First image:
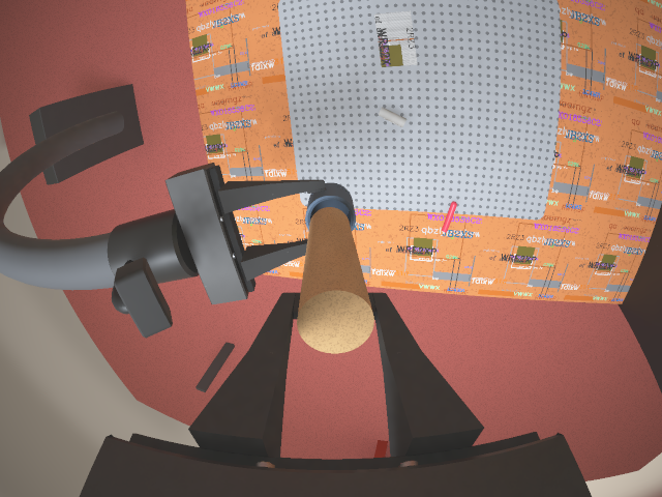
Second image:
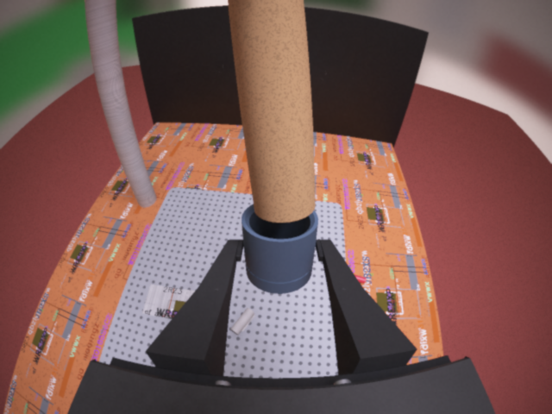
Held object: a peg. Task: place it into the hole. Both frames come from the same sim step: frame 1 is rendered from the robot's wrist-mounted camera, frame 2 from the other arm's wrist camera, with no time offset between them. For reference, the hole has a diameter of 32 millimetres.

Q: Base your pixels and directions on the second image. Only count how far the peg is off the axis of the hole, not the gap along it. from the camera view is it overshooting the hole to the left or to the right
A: to the right

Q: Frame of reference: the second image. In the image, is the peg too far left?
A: No

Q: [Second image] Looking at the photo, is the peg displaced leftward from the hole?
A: No

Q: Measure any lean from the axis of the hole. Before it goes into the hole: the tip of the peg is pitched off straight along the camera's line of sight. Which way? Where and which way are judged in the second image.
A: Toward the lens

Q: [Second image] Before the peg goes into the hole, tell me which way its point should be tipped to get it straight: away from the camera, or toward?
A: Away

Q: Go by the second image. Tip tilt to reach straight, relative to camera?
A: 2° away from the camera.

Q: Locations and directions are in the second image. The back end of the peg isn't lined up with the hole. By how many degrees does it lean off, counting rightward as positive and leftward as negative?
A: -6°

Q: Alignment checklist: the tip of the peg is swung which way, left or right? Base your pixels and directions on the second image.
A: right

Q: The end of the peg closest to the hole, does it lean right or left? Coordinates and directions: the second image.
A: It leans right.
